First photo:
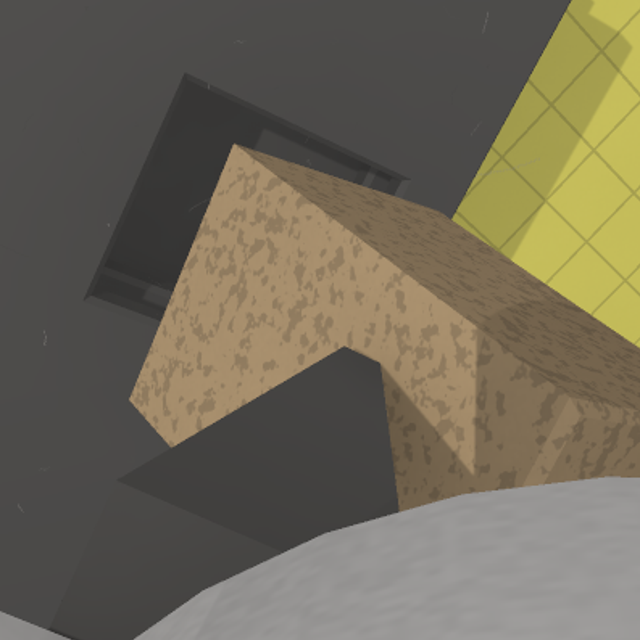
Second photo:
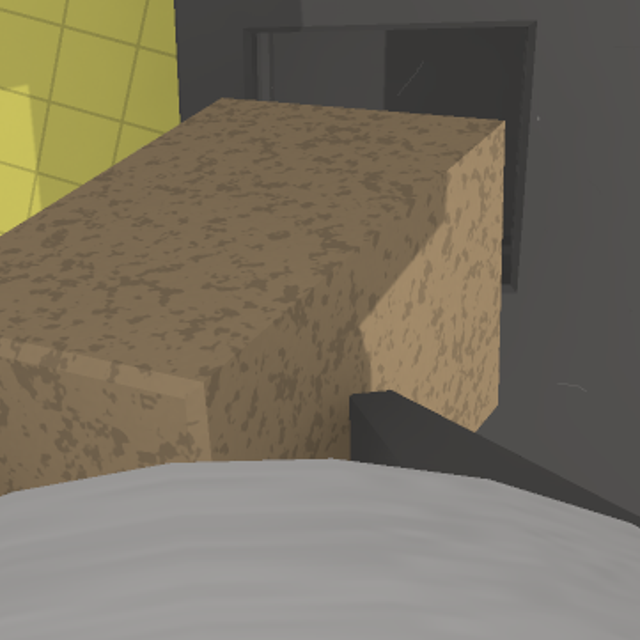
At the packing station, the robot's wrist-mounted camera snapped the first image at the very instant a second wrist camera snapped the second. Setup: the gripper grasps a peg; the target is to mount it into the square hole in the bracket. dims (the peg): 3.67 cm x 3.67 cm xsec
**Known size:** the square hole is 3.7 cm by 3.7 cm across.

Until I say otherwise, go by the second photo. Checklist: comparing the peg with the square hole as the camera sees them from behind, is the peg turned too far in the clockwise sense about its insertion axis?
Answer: No
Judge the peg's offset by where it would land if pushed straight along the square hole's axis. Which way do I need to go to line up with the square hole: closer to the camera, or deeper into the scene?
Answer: Closer to the camera.
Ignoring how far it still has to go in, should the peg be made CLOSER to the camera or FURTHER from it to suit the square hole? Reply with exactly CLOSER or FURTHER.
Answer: CLOSER
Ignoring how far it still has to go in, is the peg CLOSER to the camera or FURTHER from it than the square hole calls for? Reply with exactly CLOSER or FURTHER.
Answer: FURTHER
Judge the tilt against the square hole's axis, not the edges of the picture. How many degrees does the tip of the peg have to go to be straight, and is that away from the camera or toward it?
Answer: 9°, away from the camera
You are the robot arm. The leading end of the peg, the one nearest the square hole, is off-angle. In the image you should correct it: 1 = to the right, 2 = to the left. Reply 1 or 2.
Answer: 2
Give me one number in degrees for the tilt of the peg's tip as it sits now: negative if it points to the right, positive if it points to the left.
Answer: -19°
